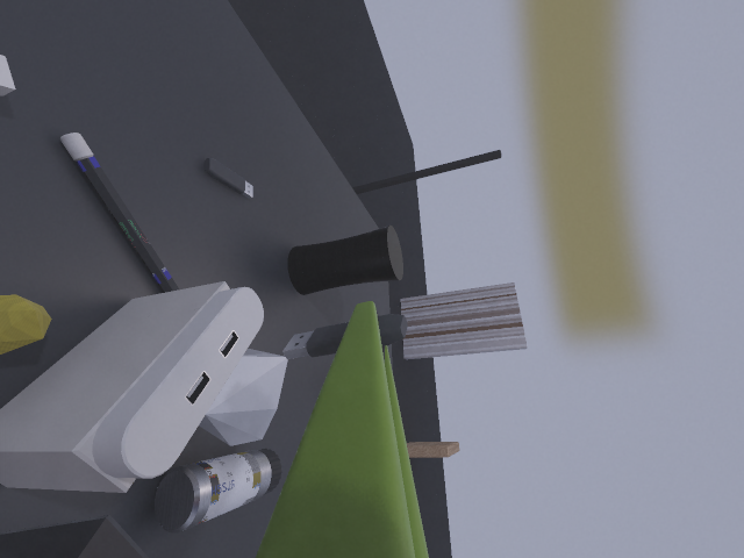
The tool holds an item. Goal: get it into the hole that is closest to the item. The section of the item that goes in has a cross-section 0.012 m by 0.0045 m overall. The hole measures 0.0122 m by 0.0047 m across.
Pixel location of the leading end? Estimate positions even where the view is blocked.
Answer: (290, 346)
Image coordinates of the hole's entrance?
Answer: (229, 343)
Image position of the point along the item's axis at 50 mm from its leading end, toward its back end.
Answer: (399, 327)
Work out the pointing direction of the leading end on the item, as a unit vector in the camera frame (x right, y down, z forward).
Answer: [-0.91, 0.22, 0.34]
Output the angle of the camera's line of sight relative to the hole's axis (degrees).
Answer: 49°
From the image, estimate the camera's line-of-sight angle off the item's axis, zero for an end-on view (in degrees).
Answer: 55°
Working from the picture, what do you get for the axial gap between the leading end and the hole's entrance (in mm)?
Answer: 29 mm
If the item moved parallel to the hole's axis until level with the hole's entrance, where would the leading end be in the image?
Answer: (236, 352)
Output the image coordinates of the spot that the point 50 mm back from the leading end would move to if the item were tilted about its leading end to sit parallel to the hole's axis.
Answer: (401, 334)
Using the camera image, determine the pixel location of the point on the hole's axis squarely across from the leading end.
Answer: (284, 337)
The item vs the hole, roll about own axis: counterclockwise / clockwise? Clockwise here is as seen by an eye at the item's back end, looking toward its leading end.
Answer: Clockwise
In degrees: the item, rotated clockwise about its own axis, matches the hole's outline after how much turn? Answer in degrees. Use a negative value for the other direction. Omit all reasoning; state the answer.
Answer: -8
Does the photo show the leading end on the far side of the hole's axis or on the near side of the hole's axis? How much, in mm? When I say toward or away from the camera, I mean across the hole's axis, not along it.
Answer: Far side, 4 mm
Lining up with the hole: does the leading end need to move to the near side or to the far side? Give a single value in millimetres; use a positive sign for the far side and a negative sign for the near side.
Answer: -4
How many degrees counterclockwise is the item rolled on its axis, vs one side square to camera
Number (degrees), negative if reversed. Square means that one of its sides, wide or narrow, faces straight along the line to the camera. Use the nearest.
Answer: 32
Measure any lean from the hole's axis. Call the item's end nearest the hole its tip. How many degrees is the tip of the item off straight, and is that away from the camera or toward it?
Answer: 3°, away from the camera
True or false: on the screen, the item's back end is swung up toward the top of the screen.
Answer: True
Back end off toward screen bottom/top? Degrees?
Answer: Toward screen top, 3°
